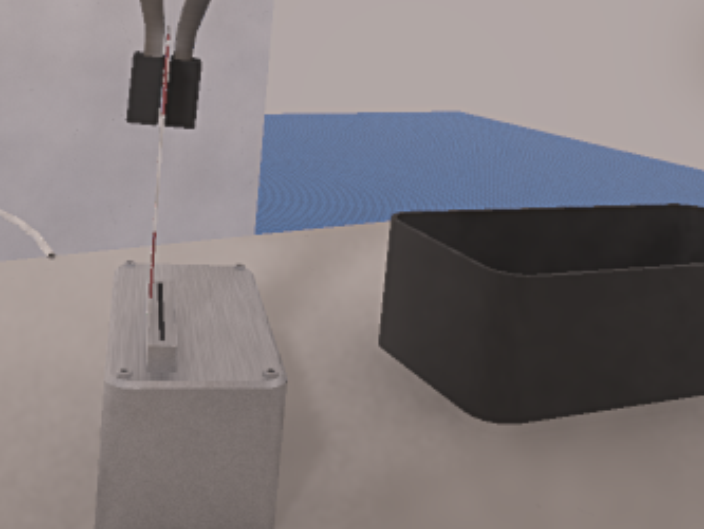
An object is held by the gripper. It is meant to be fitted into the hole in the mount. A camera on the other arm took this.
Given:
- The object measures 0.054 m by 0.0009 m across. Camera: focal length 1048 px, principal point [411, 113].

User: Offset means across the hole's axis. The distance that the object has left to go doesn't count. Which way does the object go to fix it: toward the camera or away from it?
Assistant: Toward the camera, 6.4 mm.
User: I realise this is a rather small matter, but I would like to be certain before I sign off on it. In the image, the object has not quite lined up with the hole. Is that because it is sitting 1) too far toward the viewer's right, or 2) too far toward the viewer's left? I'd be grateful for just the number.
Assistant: 2
